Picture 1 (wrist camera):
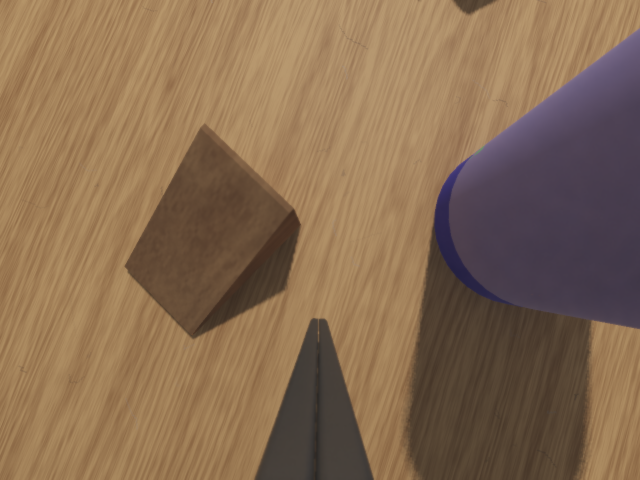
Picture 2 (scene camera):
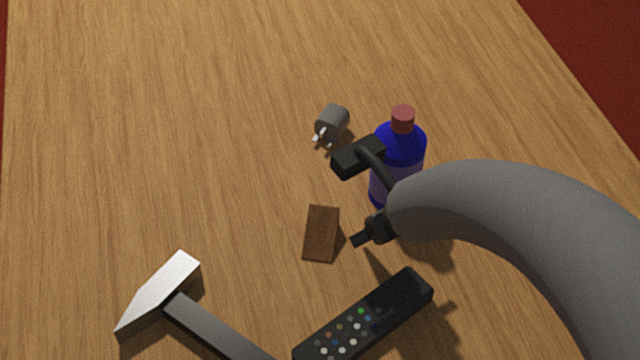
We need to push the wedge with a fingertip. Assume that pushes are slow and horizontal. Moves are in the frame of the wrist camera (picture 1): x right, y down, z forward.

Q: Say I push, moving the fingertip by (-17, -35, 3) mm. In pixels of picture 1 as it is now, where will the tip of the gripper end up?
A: (271, 226)

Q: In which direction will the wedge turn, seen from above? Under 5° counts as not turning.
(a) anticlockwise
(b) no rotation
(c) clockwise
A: a

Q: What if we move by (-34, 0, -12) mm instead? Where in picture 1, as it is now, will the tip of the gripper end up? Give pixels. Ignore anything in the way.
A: (211, 332)

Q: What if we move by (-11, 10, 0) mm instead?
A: (288, 349)

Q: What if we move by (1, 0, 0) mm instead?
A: (321, 322)

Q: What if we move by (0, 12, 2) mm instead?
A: (318, 355)

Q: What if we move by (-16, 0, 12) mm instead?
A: (279, 314)
